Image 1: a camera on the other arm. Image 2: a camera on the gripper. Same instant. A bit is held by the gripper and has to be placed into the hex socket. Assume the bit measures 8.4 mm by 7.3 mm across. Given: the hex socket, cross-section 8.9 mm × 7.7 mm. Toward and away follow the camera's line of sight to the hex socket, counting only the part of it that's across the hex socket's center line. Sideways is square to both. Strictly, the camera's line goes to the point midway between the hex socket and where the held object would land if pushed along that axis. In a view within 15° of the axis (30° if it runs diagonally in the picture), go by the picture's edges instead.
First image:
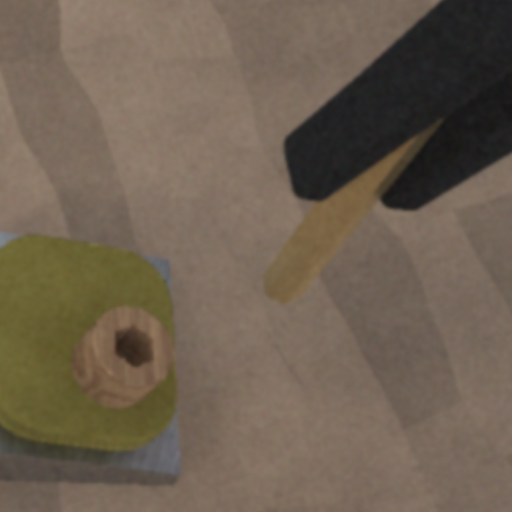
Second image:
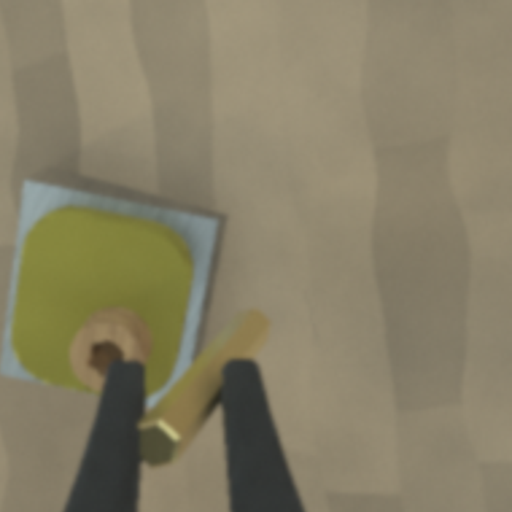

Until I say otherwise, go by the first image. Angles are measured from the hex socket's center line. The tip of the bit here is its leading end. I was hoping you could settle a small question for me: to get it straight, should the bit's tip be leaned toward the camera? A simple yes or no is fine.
Yes

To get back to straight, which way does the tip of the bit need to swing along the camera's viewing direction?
Toward the camera

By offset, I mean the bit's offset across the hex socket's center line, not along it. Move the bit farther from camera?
No

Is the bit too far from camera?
Yes

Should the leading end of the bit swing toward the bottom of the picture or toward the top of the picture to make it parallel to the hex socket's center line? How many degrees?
up, 7.2°

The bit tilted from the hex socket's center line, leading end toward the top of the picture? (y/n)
no
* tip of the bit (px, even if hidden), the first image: (280, 287)
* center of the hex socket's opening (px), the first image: (135, 345)
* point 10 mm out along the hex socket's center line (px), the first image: (157, 322)
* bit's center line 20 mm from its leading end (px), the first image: (321, 233)
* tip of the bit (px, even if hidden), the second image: (253, 325)
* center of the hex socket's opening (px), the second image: (106, 358)
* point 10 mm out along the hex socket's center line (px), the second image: (96, 375)
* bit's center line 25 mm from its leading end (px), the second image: (222, 363)
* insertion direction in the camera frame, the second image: [0.11, -0.27, 0.96]
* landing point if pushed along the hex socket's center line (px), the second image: (254, 321)
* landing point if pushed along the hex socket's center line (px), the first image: (272, 294)

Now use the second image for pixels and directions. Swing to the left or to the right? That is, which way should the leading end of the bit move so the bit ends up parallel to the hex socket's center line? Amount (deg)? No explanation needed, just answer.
left, 9.3°

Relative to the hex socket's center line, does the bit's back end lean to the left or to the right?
left
